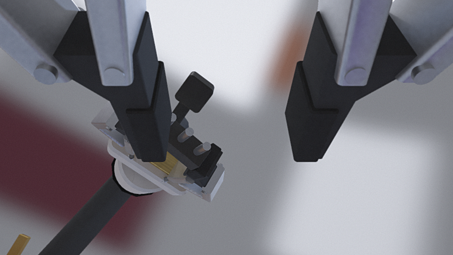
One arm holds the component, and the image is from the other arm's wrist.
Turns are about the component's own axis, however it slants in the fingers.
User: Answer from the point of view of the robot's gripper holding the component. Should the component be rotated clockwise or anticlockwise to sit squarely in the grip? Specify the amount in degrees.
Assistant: clockwise, 5 deg
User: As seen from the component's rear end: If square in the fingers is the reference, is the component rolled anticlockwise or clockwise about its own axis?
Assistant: anticlockwise
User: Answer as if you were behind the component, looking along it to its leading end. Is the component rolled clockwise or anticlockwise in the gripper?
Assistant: anticlockwise
